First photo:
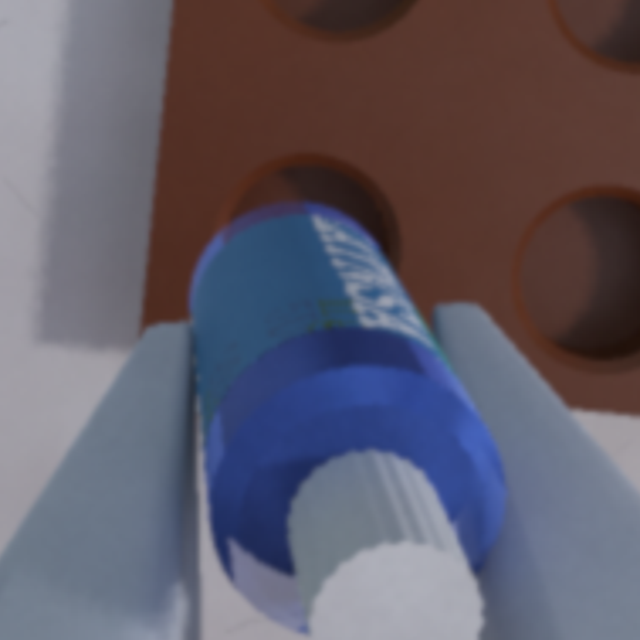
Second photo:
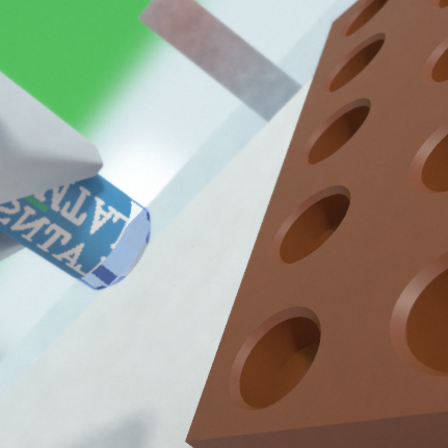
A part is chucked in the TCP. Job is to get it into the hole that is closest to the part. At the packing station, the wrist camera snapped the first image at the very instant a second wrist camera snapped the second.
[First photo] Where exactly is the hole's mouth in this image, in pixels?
(306, 248)
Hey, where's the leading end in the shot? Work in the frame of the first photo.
(289, 293)
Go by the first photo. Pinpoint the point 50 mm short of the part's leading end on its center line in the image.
(368, 535)
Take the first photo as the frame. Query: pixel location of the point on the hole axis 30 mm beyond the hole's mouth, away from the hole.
(308, 277)
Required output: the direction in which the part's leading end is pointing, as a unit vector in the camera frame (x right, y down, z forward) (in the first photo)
[-0.10, -0.22, 0.97]
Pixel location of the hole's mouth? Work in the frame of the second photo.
(271, 356)
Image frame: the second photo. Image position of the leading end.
(123, 251)
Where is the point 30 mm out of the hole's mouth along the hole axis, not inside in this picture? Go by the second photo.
(168, 276)
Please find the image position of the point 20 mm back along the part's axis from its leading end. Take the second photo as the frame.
(53, 204)
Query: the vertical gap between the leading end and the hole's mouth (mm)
41 mm
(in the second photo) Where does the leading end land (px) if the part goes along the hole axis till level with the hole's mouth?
(264, 359)
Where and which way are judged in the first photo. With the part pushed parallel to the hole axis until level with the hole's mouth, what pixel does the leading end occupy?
(291, 249)
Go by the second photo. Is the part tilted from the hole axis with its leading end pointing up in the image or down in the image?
up
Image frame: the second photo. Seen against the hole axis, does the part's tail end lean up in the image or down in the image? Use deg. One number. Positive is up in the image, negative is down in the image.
-3
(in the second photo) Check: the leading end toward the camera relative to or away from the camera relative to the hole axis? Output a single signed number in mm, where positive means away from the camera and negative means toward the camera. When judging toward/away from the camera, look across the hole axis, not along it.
+1
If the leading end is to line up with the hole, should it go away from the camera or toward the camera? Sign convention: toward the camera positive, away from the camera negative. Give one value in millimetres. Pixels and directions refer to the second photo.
+1
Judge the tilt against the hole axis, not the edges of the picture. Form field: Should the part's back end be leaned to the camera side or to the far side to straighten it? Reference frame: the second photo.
The back end should be leaned 12° to the far side.
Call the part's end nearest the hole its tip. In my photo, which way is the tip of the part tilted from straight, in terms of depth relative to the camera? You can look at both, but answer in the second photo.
Away from the camera
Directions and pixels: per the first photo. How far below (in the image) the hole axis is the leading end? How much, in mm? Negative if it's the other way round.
0
